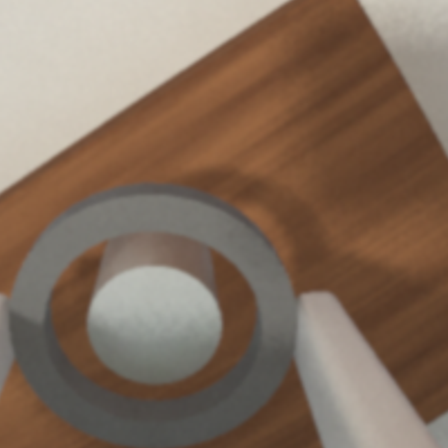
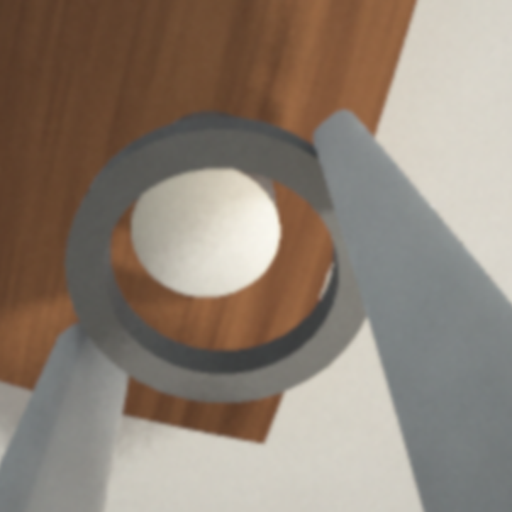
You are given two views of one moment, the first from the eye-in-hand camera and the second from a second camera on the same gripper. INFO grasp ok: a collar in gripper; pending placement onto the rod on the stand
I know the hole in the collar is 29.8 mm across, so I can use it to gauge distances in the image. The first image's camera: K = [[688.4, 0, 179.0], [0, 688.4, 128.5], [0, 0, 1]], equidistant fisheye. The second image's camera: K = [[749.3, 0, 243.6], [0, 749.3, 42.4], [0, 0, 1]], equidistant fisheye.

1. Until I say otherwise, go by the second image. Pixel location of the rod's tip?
[204, 233]
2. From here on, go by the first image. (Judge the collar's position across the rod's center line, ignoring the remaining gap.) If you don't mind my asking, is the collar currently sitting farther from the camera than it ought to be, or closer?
closer
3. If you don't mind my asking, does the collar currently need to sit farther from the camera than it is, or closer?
farther
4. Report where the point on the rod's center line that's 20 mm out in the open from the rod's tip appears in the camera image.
[151, 400]
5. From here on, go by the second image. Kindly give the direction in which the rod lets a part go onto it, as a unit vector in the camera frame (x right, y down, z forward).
[-0.02, -0.18, 0.98]
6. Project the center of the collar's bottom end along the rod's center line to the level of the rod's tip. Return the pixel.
[221, 249]
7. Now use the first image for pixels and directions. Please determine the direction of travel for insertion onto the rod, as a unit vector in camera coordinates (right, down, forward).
[-0.01, -0.18, 0.98]
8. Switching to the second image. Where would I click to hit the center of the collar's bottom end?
[221, 258]
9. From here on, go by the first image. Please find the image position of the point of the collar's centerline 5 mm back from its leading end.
[152, 330]
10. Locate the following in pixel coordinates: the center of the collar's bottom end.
[153, 314]
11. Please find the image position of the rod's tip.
[154, 327]
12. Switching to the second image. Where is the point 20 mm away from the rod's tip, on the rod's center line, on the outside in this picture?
[199, 308]
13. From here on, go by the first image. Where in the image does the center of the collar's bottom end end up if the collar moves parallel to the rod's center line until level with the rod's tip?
[153, 307]
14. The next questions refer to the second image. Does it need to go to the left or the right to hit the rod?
left
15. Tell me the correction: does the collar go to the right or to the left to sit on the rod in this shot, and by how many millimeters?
To the left, 2.4 millimeters
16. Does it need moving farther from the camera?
No.
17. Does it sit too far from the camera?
Yes.
